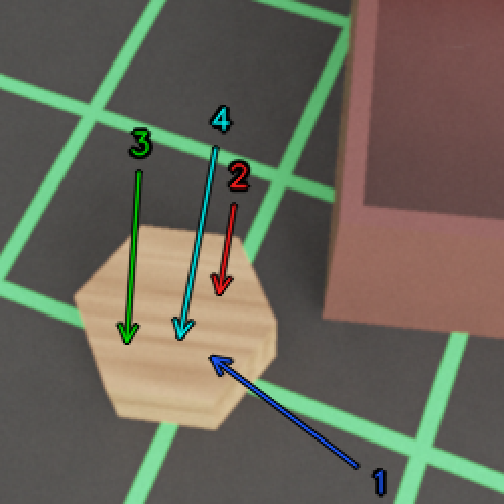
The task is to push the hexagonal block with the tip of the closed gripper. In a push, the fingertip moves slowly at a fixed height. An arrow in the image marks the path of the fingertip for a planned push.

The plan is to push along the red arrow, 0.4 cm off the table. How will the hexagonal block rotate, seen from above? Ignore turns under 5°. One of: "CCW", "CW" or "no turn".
CW
